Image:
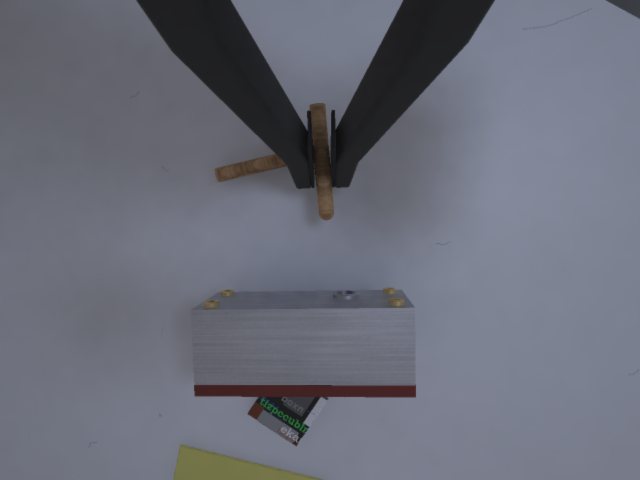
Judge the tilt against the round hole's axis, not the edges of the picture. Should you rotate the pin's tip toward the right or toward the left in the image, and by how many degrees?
Toward the left, 3°

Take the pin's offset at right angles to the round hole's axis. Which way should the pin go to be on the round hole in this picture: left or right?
right

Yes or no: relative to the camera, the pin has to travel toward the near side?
Yes

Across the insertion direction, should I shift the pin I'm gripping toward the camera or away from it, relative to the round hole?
I should shift it toward the camera.

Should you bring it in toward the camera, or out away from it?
In toward the camera
